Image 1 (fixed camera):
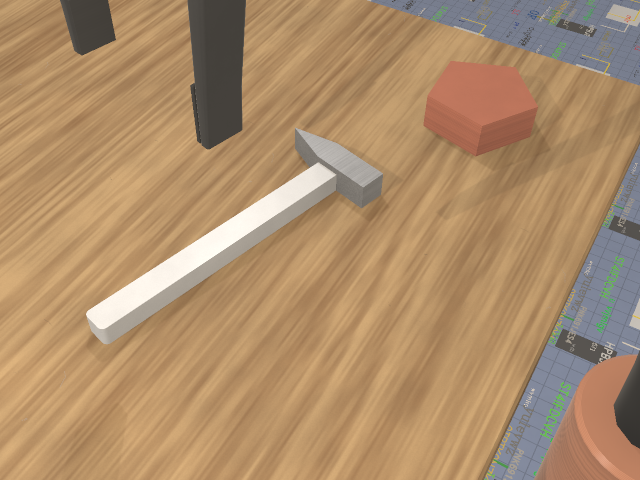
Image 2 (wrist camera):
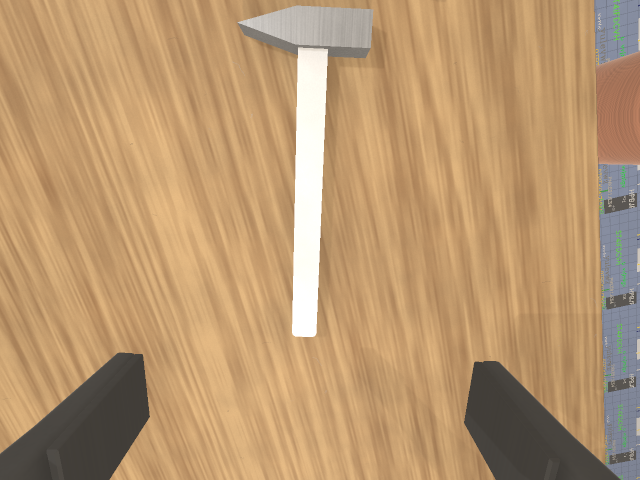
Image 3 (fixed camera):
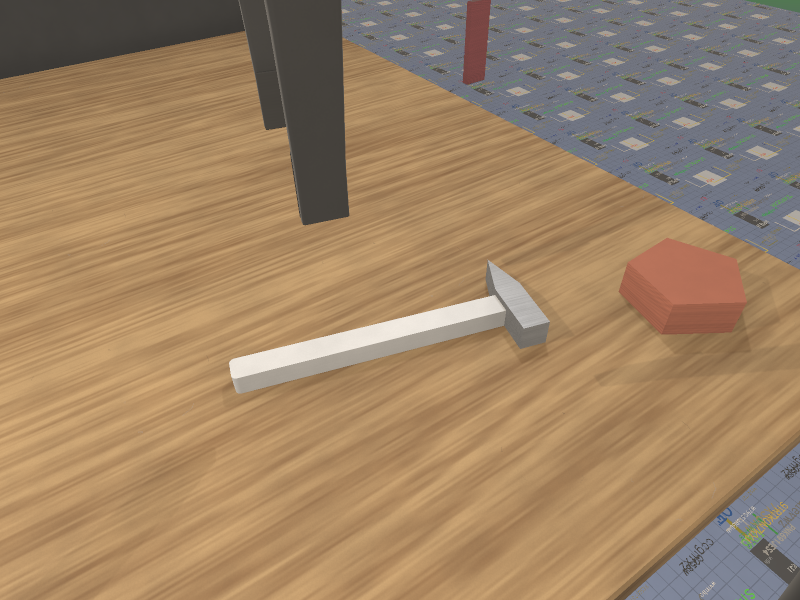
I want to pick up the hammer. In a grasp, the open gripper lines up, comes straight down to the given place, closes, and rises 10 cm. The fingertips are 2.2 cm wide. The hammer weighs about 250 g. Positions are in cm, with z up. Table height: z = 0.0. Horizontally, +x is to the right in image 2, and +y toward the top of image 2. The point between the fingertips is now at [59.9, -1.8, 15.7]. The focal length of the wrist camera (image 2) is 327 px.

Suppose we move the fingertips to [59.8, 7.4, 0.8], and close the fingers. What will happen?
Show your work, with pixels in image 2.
Open fingertips: [239, 118] and [382, 124]
Their height above the table: 0.8 cm
Way in: clear.
The fingers overlap it by 0.7 cm from their tips.
Width at the pads: 1.8 cm
Once gripped, the pads press on it head-on.
Weight: about 250 g
Center of mass: [316, 60], 3.8 cm horizontally from the middle of where it's gripped
The pads can hold that.
Answer: It's held firmly, and lifts cleanly.
